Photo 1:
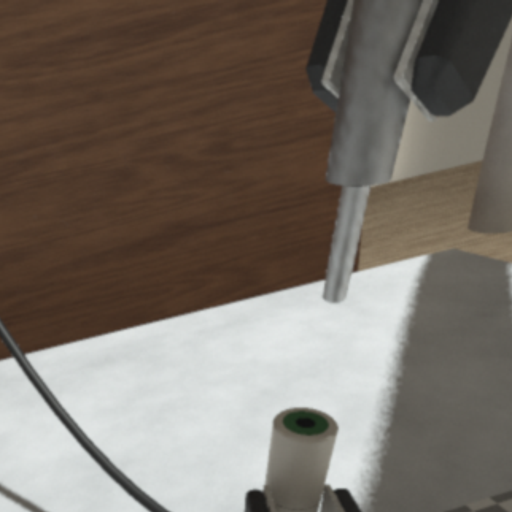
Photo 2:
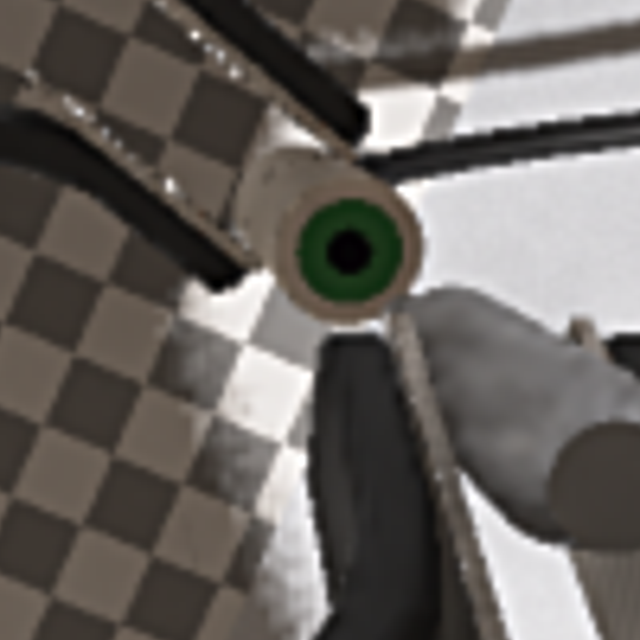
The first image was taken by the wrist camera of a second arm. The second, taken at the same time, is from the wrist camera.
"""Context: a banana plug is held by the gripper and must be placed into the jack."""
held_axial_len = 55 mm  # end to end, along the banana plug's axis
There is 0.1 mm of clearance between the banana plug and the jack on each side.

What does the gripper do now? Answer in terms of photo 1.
Swing the banana plug's rear end 4 degrees farther from the camera, pivoting on its leading end. Move the banana plug 1 mm left and 1 mm closer to the camera. Then push it straight in.
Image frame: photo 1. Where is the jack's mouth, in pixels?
(305,422)
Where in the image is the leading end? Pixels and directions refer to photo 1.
(333,300)
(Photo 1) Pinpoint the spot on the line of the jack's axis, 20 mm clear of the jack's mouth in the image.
(322,330)
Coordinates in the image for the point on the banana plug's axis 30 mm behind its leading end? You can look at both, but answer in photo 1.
(379,68)
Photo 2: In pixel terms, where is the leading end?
(406,319)
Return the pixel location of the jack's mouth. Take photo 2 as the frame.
(349,251)
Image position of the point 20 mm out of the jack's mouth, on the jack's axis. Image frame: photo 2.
(394,290)
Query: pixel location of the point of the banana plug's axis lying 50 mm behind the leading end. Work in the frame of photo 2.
(584,461)
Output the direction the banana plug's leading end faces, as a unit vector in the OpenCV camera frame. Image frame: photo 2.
[0.03, -0.10, 0.99]
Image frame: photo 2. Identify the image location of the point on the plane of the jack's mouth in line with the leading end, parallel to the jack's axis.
(348,266)
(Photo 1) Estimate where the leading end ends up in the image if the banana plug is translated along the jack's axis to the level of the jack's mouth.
(309,420)
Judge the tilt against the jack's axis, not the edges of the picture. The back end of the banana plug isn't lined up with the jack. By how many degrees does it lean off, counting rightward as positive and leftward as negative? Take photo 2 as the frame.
-2°
